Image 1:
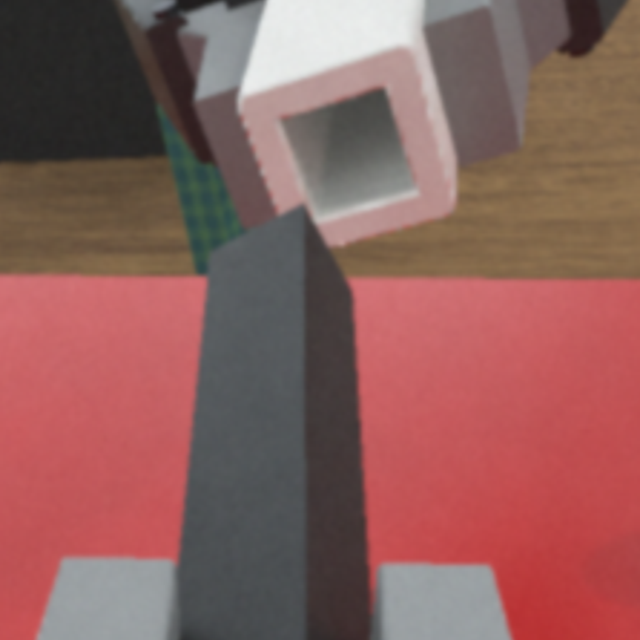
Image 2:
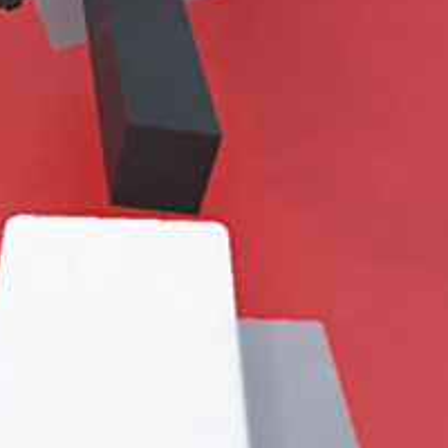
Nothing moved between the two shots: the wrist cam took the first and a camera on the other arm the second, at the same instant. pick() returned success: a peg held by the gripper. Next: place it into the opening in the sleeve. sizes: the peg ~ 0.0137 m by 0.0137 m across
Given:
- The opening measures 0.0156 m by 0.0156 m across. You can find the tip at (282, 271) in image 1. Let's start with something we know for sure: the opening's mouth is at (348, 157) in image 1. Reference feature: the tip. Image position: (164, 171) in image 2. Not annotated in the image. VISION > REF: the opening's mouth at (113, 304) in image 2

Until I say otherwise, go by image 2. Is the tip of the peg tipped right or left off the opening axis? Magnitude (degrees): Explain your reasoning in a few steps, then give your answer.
Tip at (164, 171)
50 mm back along its center line: (133, 17)
If it were straight, that would be at (162, 19)
The difference has a component of 28.9 px left
At about 5.6 px/mm, that's 28.9 / 5.6 = 5.2 mm
Its tail end leans asin(5.2 / 50) = 6° that way, so its tip points right
So: right, 6 degrees

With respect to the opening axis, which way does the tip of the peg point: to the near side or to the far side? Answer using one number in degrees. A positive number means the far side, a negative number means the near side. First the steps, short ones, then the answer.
Tip at (164, 171)
50 mm back along its center line: (133, 17)
If it were straight, that would be at (162, 19)
The difference has a component of 3.1 px to the near side
At about 5.46 px/mm, that's 3.1 / 5.46 = 0.6 mm
Its tail end leans asin(0.6 / 50) = 1° that way, so its tip points to the far side
So: 1

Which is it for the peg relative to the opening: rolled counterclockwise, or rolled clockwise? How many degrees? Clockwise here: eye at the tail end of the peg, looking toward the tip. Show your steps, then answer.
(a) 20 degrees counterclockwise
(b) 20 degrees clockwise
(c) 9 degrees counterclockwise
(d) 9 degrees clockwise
Across its tip, its midline runs from (118, 166) to (210, 177)
Matched to the opening, that would run from (117, 172) to (212, 170)
So it's rolled about 9° counterclockwise
So: c

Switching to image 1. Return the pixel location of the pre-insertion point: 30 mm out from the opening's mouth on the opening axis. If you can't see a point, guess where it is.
(332, 265)

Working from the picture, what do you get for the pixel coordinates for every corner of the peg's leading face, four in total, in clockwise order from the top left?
(209, 252), (303, 202), (353, 291), (262, 336)

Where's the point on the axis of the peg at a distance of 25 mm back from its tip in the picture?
(280, 376)

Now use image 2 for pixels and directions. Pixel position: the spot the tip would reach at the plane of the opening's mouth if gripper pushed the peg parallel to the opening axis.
(167, 301)

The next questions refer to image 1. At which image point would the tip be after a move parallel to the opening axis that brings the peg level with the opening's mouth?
(303, 165)

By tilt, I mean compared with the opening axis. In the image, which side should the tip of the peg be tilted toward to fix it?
Right
